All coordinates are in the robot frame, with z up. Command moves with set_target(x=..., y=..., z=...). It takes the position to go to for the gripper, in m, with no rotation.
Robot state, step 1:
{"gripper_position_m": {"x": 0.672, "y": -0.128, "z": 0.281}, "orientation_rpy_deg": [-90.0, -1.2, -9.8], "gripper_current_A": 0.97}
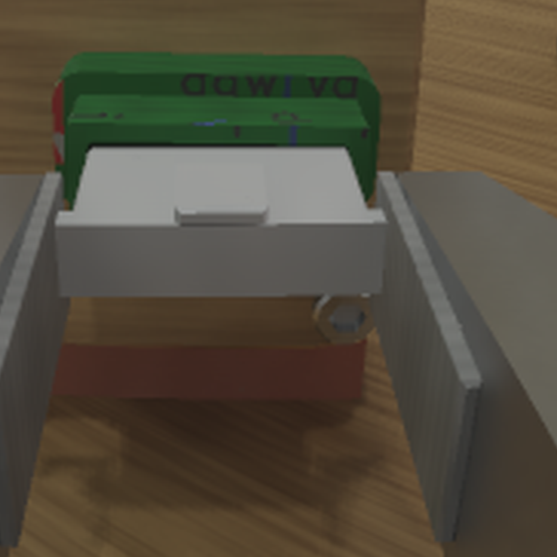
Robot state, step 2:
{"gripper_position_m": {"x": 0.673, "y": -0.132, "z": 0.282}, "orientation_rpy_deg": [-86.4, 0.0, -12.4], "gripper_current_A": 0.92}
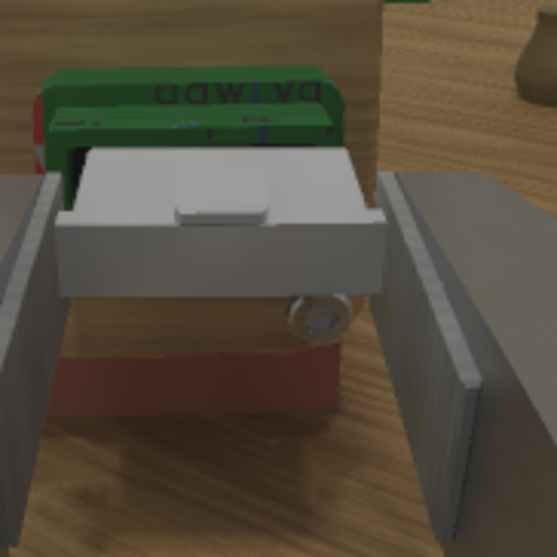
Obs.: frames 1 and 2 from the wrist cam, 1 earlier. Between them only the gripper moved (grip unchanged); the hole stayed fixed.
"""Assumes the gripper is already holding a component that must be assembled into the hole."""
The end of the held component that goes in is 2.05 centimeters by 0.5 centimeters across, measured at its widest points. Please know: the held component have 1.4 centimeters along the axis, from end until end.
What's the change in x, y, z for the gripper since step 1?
{"x": 0.001, "y": -0.004, "z": 0.001}
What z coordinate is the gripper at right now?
0.282 m
